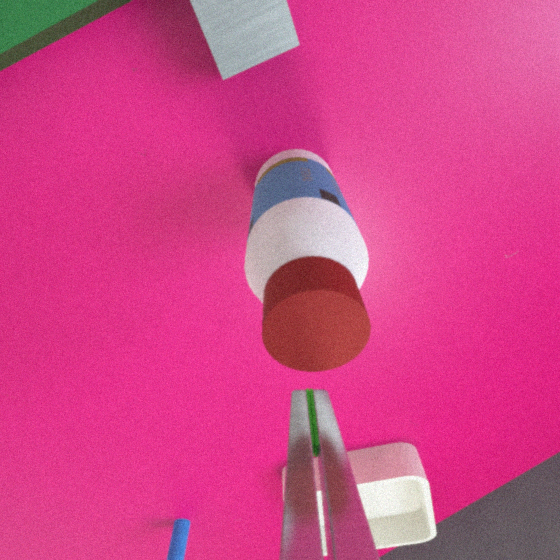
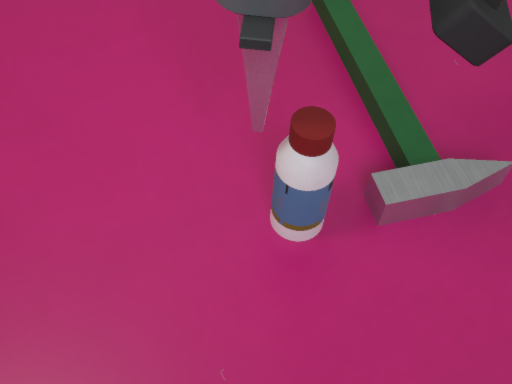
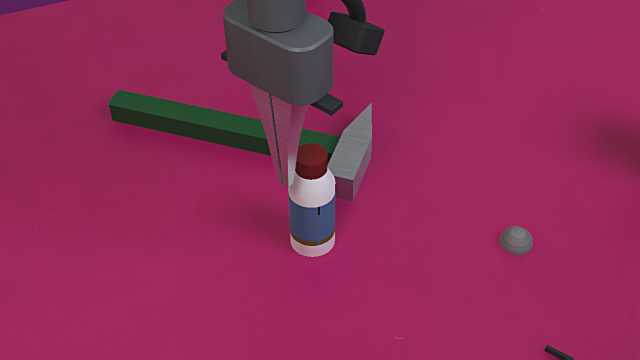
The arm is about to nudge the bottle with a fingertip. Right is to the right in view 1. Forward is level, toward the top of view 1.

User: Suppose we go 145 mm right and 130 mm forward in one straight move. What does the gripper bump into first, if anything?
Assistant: Nothing
